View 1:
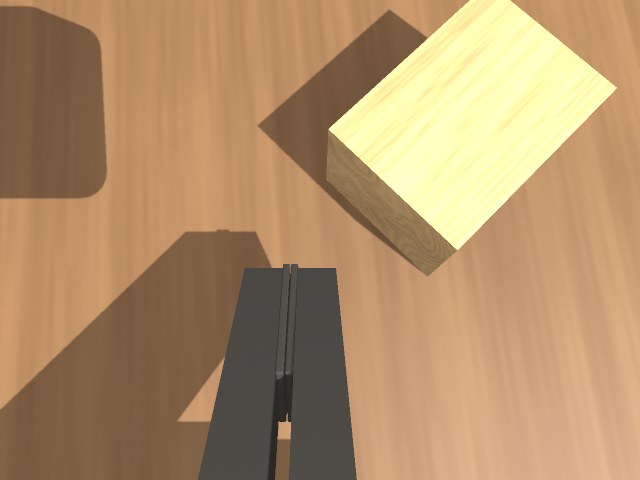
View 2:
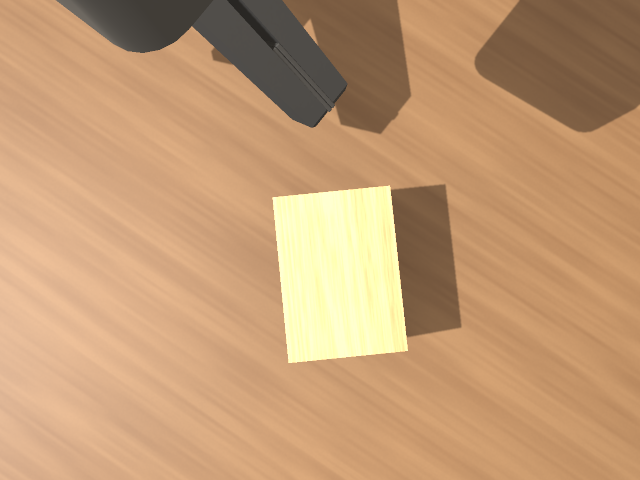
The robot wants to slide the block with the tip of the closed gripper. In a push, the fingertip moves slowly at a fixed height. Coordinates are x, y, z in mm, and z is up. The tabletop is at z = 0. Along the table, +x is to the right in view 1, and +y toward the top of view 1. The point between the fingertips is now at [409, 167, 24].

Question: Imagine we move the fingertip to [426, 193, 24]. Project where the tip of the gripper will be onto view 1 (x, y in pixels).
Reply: [379, 160]

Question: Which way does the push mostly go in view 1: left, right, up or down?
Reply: up

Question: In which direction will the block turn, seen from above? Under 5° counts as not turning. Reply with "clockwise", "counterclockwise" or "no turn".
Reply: clockwise

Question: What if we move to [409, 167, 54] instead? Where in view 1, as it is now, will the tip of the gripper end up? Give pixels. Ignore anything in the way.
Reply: [281, 255]
